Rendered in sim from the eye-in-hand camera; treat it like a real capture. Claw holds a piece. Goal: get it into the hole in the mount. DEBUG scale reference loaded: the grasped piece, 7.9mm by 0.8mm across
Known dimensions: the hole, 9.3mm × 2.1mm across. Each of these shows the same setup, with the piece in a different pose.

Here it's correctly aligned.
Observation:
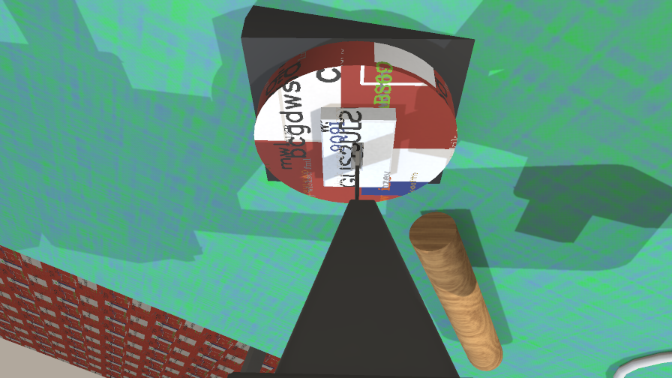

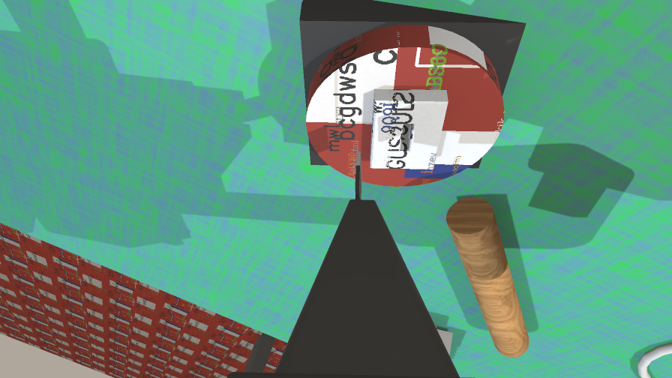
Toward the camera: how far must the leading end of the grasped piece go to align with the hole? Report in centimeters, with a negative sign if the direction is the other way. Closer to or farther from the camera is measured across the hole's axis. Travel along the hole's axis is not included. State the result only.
-0.11
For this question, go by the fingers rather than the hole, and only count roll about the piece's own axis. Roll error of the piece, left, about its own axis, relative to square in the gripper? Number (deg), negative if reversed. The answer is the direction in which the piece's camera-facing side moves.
4
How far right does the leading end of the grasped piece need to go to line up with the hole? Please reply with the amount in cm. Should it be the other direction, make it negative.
1.08
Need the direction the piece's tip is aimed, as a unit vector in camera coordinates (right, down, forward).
[0.06, -0.79, 0.61]

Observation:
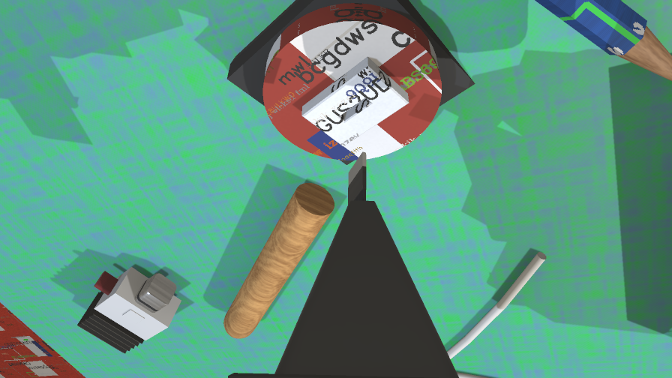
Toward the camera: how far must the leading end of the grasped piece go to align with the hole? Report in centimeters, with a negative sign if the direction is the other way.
-0.39
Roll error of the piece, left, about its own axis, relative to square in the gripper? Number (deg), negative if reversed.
-22
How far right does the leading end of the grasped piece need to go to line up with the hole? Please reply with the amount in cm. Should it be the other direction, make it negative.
-0.02
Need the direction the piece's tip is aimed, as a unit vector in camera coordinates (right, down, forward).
[0.03, -0.80, 0.60]
